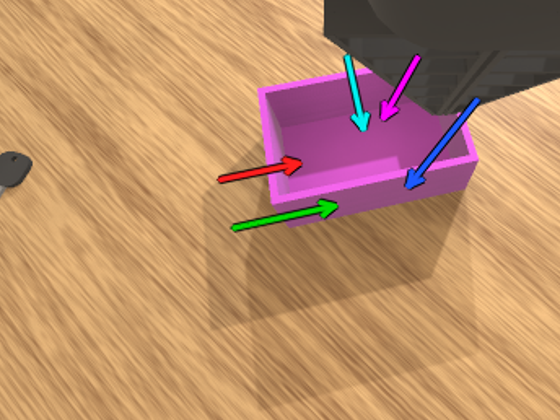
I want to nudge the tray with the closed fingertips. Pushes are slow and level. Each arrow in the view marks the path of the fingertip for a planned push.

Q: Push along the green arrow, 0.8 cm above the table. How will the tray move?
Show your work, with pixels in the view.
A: The push goes from (234, 227) to (334, 206).
In the view, it goes mostly right.
The center of mass is at (366, 144). Projected to the push's height, it's at (367, 152).
The push's line passes below the center of mass.
Pushing right, below the center of mass, turns it counterclockwise.
Answer: It slides, and turns counterclockwise by about 20° (seen from above).
